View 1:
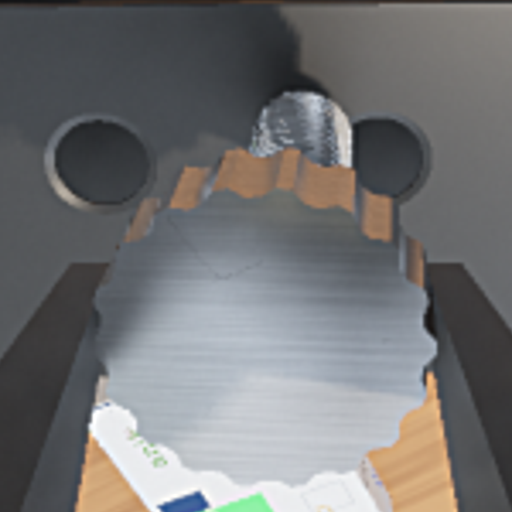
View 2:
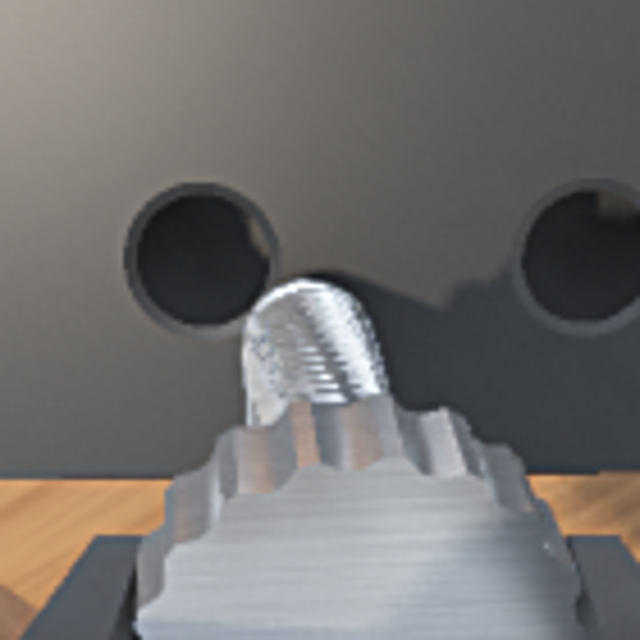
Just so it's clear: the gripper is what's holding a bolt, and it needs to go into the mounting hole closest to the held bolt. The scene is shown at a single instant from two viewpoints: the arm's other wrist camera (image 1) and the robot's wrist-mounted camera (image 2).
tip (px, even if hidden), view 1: (303, 136)
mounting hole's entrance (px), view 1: (376, 162)
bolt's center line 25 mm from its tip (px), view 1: (294, 182)
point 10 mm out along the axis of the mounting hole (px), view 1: (379, 185)
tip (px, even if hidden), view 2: (307, 341)
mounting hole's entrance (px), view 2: (202, 263)
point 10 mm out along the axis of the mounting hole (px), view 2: (196, 279)
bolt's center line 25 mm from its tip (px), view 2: (320, 412)
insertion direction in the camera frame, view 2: [-0.01, -0.45, 0.89]
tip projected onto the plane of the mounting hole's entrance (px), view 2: (309, 327)
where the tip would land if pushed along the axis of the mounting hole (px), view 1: (302, 119)
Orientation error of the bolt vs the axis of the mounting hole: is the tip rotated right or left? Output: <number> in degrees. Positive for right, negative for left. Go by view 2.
-5.4
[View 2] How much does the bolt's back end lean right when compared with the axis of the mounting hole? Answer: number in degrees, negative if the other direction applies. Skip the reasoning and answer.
5.4
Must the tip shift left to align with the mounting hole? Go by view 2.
yes
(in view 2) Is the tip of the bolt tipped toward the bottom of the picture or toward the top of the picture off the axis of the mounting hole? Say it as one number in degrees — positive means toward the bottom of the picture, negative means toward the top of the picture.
-6.5
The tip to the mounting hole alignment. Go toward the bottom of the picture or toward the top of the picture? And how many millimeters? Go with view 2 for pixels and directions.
10.0 mm up
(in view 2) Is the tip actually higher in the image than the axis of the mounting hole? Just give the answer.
no
